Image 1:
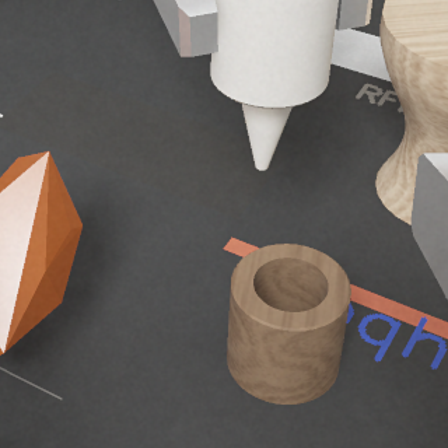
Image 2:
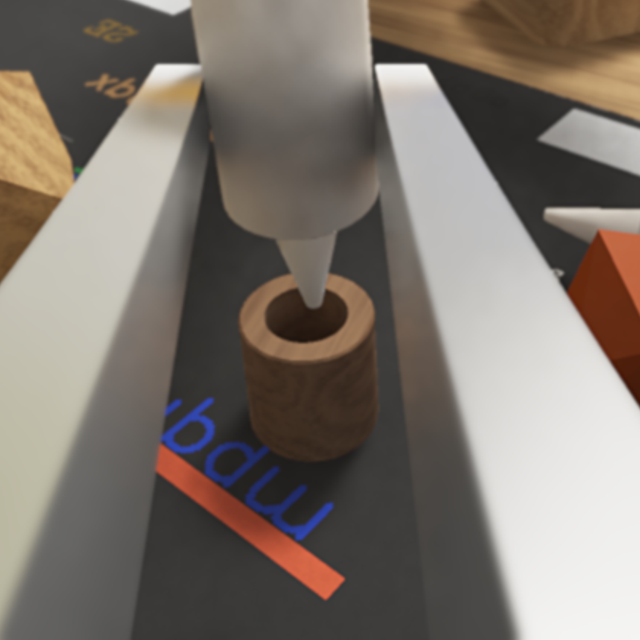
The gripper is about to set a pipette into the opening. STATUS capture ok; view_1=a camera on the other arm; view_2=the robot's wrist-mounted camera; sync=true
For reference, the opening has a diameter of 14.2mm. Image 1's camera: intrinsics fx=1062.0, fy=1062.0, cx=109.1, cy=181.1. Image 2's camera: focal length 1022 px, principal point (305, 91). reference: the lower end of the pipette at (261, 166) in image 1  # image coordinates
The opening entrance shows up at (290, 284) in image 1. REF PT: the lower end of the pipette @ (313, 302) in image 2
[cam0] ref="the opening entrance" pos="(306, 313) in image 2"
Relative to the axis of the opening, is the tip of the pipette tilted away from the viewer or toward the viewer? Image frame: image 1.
toward

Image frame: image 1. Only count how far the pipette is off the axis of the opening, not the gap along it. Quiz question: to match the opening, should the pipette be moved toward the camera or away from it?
Toward it

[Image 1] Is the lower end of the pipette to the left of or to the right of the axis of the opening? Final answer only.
left

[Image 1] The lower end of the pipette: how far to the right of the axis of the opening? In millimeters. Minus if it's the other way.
-7.4
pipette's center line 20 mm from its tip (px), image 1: (269, 78)
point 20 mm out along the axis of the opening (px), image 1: (298, 207)
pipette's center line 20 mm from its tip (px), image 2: (301, 193)
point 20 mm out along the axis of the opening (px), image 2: (298, 216)
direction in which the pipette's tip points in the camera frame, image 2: [0.09, 0.85, 0.52]
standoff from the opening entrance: 16.3 mm
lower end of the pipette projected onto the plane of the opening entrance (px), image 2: (320, 384)
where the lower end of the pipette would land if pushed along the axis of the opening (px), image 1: (257, 227)

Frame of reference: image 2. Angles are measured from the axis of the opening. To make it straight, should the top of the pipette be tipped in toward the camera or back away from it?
It should be tipped 3 degrees back away from the camera.
